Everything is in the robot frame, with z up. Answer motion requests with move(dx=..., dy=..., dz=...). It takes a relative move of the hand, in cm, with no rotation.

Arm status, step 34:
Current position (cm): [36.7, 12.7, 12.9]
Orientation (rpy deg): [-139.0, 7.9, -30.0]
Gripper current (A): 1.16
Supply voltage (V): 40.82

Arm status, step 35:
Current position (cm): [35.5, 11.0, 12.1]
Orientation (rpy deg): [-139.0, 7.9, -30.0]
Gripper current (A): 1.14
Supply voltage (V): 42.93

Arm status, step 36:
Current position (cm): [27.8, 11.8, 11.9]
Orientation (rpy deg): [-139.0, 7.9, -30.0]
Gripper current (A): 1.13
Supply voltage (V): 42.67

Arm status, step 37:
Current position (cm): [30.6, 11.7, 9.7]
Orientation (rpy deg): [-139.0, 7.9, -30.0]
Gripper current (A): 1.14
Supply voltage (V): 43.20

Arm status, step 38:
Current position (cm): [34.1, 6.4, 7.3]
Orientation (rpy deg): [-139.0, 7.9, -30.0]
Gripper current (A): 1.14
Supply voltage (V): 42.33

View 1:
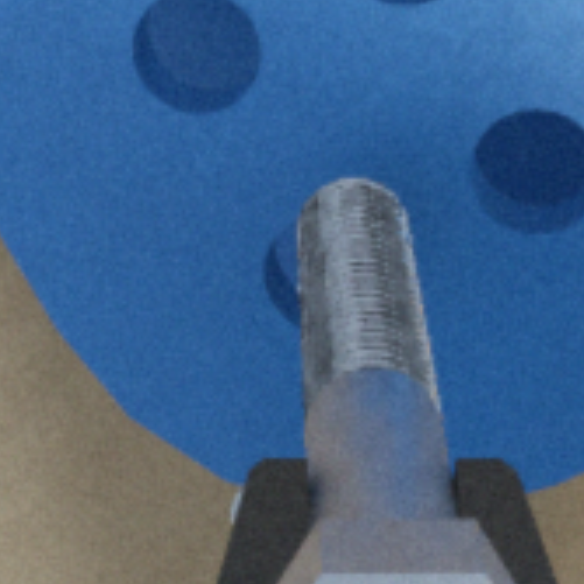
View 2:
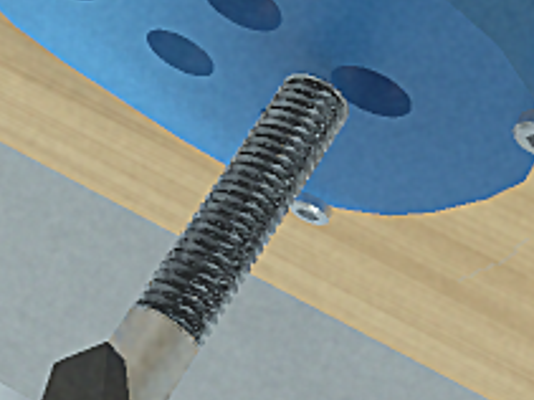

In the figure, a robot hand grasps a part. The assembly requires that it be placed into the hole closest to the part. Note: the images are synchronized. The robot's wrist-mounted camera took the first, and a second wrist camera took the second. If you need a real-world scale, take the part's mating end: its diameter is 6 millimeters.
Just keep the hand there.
move(dx=0.0, dy=0.0, dz=0.0)

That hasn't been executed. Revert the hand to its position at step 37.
move(dx=-3.5, dy=5.3, dz=2.4)
